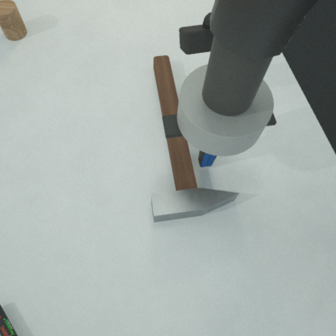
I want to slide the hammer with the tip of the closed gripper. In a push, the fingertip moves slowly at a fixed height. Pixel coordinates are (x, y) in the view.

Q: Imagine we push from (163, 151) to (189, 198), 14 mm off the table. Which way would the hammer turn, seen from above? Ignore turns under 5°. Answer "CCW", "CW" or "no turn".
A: CW
